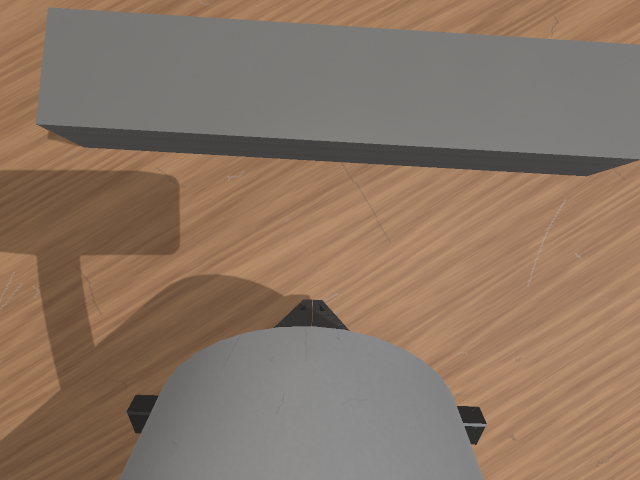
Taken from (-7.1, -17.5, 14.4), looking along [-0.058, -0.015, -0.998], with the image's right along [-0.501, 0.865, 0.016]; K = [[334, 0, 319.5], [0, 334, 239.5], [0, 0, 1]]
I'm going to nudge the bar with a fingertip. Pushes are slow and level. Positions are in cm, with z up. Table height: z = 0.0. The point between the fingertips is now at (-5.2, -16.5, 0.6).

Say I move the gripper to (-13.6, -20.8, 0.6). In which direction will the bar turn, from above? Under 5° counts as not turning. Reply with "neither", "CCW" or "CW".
CW

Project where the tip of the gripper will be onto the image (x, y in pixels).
(323, 88)

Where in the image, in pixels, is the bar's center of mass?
(342, 99)
